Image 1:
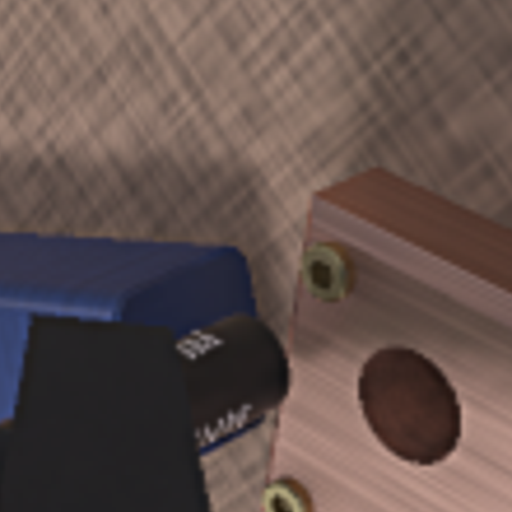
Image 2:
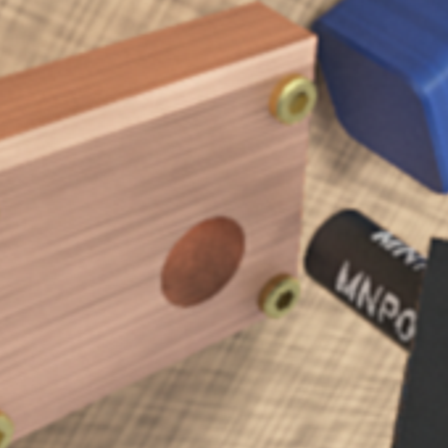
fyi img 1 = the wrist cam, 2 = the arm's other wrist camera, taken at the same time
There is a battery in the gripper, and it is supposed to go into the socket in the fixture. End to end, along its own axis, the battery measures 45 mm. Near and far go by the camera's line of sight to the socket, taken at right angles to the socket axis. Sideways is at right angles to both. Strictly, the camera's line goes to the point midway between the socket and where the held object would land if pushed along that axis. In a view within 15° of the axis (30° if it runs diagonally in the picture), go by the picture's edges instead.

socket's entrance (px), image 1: (408, 405)
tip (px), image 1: (253, 361)
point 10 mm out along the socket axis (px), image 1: (345, 442)
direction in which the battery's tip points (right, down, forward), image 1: [0.72, -0.29, 0.63]
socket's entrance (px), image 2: (203, 262)
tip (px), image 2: (333, 243)
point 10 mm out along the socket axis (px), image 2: (256, 304)
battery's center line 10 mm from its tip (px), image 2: (388, 284)
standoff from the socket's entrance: 6.3 mm
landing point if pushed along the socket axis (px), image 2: (300, 219)
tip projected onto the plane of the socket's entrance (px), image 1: (293, 341)
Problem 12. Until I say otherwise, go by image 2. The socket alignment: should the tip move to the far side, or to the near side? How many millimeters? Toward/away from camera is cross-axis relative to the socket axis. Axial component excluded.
near side, 9.8 mm
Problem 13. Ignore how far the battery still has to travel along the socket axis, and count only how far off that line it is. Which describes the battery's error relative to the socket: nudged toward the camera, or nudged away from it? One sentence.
It's nudged away from the camera.
